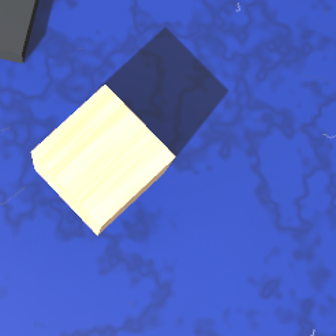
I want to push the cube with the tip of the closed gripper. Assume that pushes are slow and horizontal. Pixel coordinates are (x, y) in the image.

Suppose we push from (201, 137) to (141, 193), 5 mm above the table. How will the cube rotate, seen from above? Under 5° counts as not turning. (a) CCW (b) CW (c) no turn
b
